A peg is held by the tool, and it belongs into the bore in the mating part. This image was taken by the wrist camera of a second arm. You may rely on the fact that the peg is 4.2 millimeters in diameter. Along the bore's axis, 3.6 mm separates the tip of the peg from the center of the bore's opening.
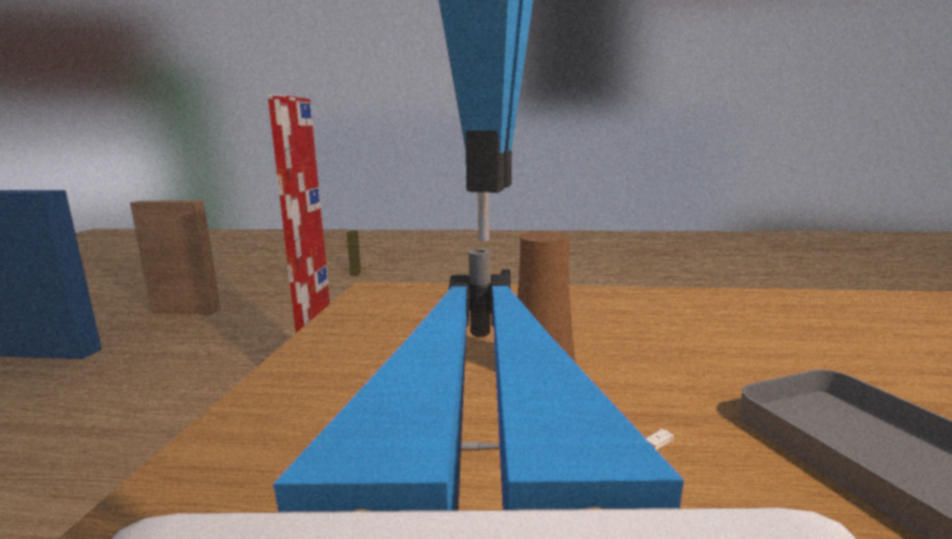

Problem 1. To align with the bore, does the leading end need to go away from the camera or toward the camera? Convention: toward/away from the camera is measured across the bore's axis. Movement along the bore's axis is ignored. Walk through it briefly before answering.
Leading end at (483, 239), bore at (479, 251)
Gap along the axis ≈ 3.6 mm
Pushed straight in, it lands at (483, 248)
Its miss has a component of 2.3 px away from the camera
Scale that way ≈ 0.7 px/mm
Offset = 2.3 / 0.7 = 3.3 mm
Final answer: Toward

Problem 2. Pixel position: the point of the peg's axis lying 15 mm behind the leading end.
(483, 199)

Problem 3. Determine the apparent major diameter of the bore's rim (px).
12 px

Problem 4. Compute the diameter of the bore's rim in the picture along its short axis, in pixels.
3 px

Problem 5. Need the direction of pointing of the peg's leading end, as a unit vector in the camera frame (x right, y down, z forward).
[0.02, 0.96, 0.29]

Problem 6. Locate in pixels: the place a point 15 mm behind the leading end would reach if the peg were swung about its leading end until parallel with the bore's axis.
(483, 199)
